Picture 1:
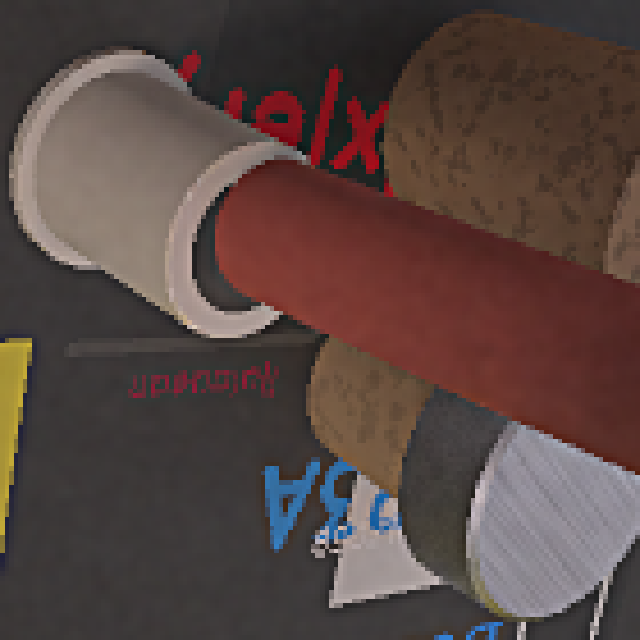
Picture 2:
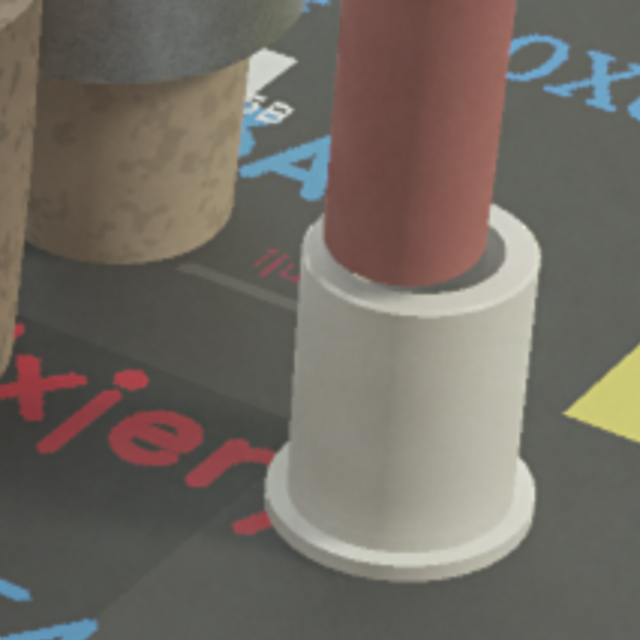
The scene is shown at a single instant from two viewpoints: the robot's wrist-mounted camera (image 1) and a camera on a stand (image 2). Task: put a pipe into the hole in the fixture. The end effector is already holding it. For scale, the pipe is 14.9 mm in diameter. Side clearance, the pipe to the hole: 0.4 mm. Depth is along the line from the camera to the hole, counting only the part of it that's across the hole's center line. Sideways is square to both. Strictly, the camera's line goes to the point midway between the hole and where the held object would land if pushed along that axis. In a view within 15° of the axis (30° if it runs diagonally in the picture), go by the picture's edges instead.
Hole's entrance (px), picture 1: (250, 243)
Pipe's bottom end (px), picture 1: (273, 228)
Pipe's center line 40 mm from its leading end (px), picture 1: (534, 337)
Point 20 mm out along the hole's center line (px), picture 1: (373, 312)
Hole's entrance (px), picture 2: (420, 248)
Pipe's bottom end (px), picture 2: (404, 234)
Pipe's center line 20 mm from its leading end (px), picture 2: (422, 56)
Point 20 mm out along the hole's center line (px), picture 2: (437, 57)
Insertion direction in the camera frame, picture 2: [0.07, 0.76, 0.65]
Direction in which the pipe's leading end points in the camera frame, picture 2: [0.07, 0.68, 0.73]
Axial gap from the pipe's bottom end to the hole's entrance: 0.3 cm
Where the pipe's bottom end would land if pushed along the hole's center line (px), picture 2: (402, 258)
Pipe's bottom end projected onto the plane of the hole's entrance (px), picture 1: (258, 220)
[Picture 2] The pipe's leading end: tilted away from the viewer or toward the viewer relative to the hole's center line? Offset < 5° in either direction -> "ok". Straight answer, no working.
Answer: Away
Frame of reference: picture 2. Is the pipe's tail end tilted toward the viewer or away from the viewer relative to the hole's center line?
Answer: Toward
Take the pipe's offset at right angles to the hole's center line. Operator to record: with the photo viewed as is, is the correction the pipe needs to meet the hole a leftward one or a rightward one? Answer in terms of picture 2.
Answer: Rightward
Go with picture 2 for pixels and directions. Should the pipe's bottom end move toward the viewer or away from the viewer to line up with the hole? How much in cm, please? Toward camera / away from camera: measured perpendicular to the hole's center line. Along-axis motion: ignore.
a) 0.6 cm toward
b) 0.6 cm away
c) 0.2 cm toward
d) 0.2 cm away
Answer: d
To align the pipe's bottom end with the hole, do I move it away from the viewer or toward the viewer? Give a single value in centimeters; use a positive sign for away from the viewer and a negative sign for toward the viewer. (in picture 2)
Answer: 0.2
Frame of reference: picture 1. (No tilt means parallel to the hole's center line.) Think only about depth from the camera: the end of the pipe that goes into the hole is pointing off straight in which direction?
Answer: Away from the camera
